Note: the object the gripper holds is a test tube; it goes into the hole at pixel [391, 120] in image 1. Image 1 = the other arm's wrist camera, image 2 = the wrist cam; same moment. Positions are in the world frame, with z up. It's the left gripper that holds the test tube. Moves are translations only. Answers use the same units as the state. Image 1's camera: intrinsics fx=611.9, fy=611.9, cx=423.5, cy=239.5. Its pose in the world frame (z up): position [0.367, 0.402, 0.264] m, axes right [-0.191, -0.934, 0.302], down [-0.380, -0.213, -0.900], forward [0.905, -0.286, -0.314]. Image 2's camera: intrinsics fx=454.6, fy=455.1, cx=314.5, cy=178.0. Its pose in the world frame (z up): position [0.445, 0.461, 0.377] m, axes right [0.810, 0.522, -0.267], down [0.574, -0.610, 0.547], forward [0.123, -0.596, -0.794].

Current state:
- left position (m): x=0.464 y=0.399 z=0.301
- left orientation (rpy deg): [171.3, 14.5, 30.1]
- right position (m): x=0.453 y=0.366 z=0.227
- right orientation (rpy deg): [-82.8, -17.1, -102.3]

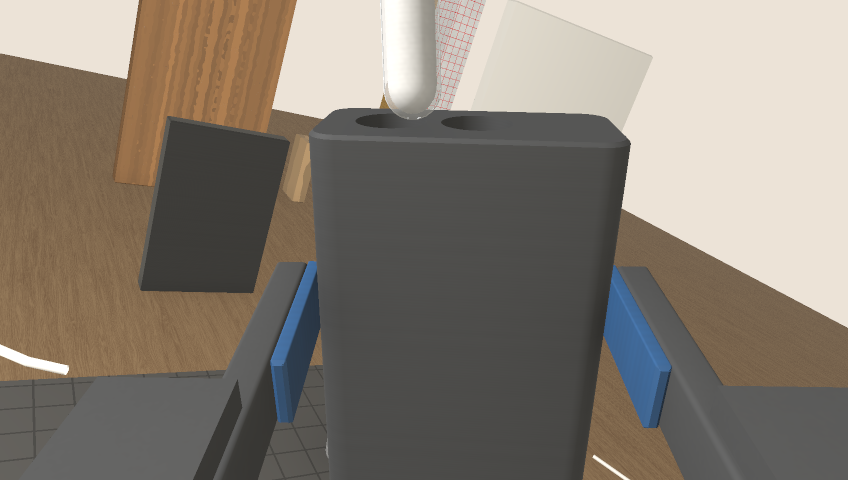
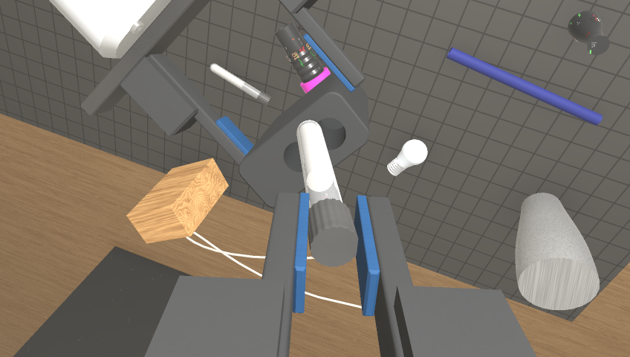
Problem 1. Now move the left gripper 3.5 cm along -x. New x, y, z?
x=0.429 y=0.399 z=0.301
